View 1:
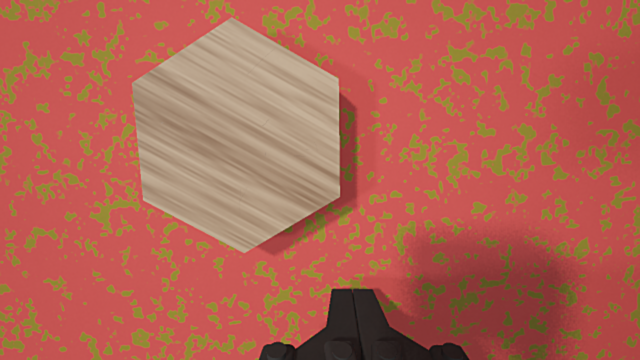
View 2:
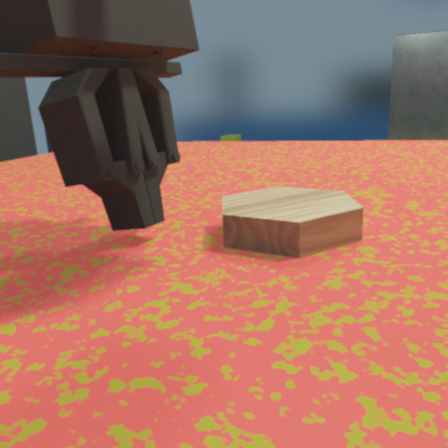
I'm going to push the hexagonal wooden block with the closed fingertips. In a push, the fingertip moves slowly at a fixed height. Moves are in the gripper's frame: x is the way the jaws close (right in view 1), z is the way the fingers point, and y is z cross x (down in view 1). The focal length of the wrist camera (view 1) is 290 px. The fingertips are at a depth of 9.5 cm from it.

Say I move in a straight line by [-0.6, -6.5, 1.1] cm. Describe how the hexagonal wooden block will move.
It slides, and turns counterclockwise by about 45° (seen from above).
